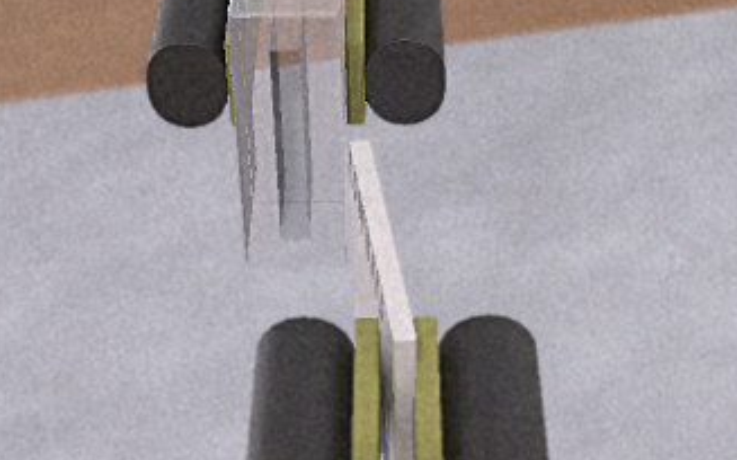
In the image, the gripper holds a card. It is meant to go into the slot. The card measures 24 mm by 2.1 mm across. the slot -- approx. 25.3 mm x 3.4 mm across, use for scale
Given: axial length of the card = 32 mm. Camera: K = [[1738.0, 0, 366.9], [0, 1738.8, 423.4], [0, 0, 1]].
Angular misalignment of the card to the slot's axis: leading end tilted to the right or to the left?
Left

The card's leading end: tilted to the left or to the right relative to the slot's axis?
Left

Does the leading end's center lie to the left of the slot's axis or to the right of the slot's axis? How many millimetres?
Right, 8.4 mm

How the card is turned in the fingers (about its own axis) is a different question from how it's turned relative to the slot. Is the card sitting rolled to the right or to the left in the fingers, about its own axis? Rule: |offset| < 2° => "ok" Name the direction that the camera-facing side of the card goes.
ok

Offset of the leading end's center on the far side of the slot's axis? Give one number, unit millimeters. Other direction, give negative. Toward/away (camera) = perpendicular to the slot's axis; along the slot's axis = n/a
+0.4

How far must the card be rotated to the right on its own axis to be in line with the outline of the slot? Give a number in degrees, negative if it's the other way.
0

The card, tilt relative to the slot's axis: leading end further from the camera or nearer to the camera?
Nearer
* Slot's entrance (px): (290, 148)
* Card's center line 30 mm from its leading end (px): (402, 419)
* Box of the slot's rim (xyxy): [269, 50, 309, 239]
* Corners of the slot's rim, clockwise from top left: (269, 50), (300, 50), (309, 239), (280, 239)
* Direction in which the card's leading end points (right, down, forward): [-0.14, -0.69, 0.72]

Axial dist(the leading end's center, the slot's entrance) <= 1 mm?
No
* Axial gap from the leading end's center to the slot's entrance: 15.7 mm
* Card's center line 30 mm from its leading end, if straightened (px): (358, 407)
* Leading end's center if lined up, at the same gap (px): (284, 224)
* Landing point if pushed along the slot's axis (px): (362, 155)
